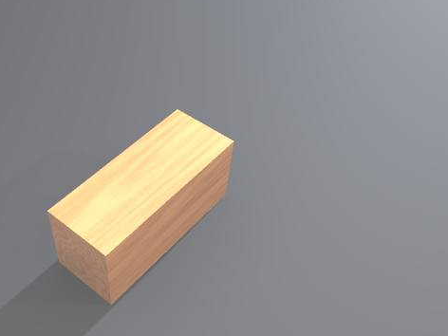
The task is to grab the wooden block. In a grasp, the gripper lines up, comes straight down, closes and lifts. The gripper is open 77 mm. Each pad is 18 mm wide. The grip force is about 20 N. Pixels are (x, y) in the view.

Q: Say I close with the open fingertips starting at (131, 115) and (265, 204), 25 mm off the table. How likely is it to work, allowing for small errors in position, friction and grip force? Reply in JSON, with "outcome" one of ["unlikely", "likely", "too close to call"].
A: {"outcome": "likely"}
